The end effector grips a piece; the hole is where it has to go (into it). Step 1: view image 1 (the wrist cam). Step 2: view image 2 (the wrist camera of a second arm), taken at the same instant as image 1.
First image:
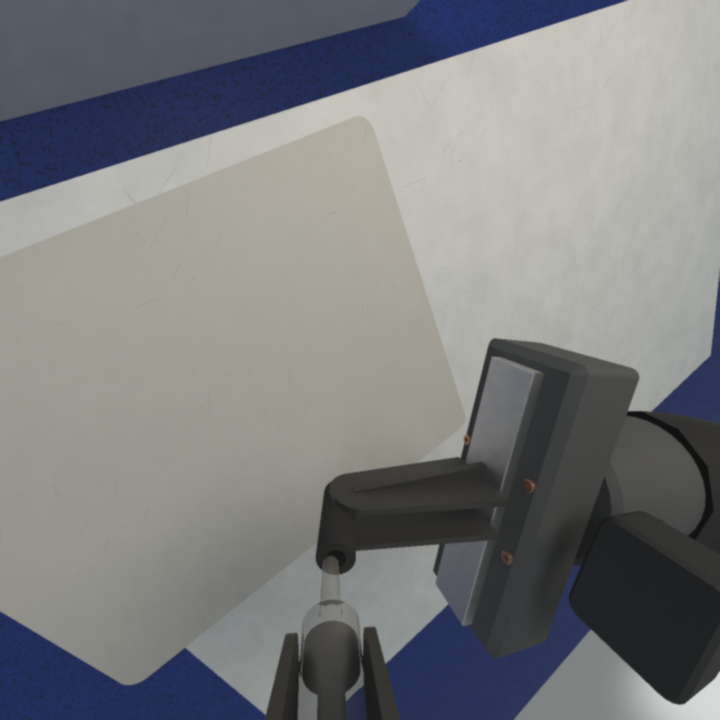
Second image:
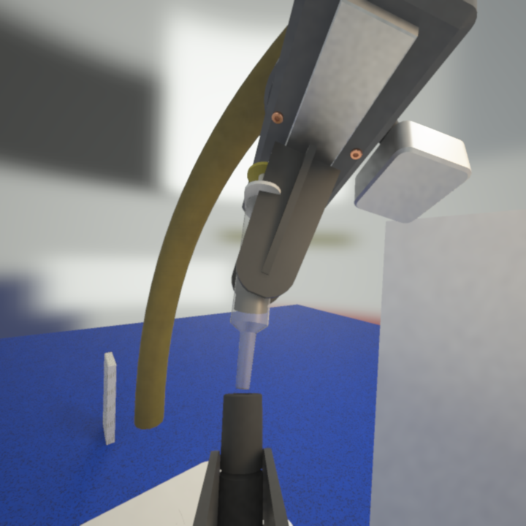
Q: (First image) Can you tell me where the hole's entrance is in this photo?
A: (335, 558)
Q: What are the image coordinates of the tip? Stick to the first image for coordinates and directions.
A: (330, 563)
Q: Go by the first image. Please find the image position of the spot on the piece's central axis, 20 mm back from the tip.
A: (330, 620)
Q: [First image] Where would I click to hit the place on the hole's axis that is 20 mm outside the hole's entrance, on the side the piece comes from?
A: (332, 620)
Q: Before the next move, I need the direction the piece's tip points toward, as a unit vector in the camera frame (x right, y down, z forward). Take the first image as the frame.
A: [-0.09, -0.14, 0.99]
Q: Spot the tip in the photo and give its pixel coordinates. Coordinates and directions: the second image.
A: (242, 388)
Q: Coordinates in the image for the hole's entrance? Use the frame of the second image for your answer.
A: (243, 393)
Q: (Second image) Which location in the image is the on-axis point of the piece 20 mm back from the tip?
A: (248, 327)
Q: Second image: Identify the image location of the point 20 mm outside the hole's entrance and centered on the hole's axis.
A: (244, 331)
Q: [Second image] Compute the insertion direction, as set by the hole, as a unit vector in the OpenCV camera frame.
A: [0.01, 0.91, -0.41]
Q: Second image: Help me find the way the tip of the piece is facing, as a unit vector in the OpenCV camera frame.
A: [-0.09, 0.93, -0.37]
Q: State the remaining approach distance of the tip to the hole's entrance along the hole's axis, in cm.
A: 0.15 cm
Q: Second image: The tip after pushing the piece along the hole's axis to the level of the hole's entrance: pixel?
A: (242, 393)
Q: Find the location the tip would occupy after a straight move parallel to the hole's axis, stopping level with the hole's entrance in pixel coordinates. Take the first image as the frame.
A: (330, 559)
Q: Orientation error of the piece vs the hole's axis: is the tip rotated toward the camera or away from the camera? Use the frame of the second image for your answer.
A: Away
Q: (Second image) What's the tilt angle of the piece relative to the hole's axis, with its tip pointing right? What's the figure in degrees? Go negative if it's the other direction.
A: -5
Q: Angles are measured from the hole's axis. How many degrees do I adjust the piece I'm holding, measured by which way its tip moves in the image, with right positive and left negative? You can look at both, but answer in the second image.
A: 5°
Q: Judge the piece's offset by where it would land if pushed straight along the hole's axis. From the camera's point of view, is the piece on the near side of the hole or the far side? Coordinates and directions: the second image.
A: The far side.
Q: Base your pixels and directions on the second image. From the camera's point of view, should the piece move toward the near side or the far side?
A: Toward the near side.
